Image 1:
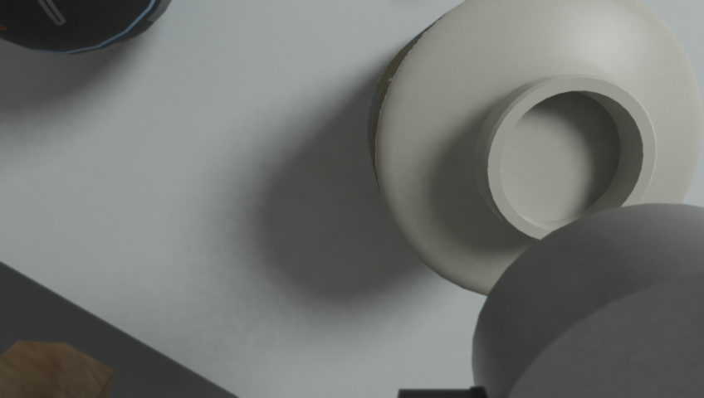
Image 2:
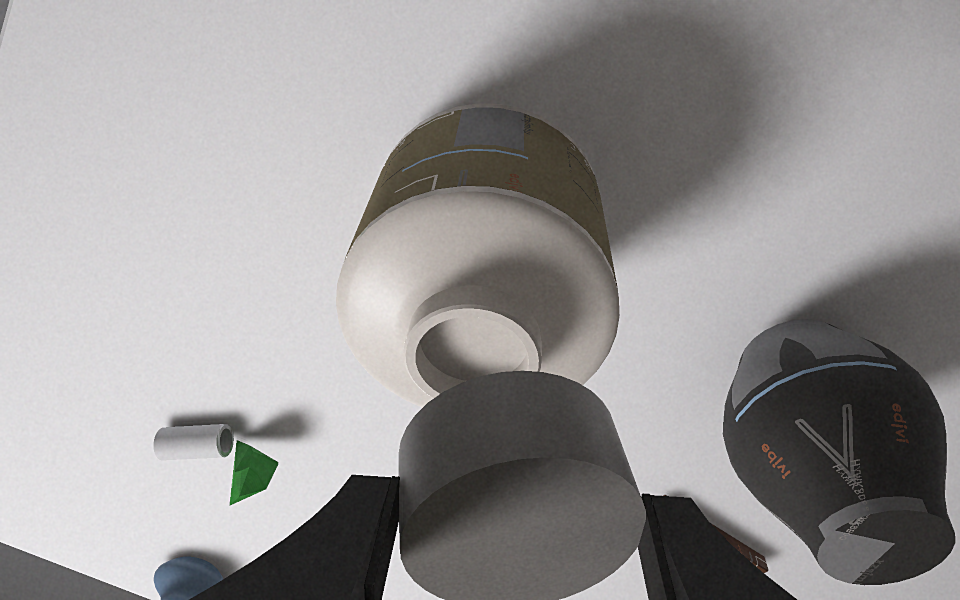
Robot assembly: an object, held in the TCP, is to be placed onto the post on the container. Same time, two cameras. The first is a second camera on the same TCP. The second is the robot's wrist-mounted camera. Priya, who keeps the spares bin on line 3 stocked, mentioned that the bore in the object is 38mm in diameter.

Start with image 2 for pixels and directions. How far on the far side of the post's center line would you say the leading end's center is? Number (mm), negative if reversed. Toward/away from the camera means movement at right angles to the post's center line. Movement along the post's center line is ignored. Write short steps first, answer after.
Image 2: leading end at (507, 451), post at (471, 361)
Image 1: leading end at (640, 362), post at (571, 163)
Let g be the gap along the axis, d the offset away from image 2's camera, and s the offset to the right in image 2
s ≈ 9.4 mm
In image 2 it looks 16.3 mm out along the axis: 0.66 g + 0.75 d - 0.03 s = 16.3
In image 1 it looks 20.2 mm across the axis (down is positive): -0.95 d + 0.31 s = 20.2
Solving: g = 45.8 mm, d = -18.2 mm
=> -18.2
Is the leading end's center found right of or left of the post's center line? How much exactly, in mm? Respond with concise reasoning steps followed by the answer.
Leading end at (507, 451), post at (471, 361)
Gap along the axis ≈ 45.5 mm
Pushed straight on, it lands at (512, 309)
Its miss has a component of 36.7 px right
Scale that way ≈ 3.91 px/mm
Offset = 36.7 / 3.91 = 9.4 mm
=> 9.4 mm right
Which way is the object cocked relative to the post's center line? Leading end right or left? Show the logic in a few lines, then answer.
Leading end at (507, 451)
10 mm back along its center line: (515, 493)
If it were straight, that would be at (506, 493)
The difference has a component of 9.2 px right
At about 5.55 px/mm, that's 9.2 / 5.55 = 1.7 mm
Its rear end leans asin(1.7 / 10) = 10° that way, so its leading end points left
=> Left
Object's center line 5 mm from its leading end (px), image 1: (659, 386)
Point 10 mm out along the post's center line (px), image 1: (595, 172)
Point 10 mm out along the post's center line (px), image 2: (469, 388)
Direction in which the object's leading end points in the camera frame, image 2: [-0.11, -0.58, 0.80]
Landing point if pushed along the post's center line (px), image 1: (518, 244)
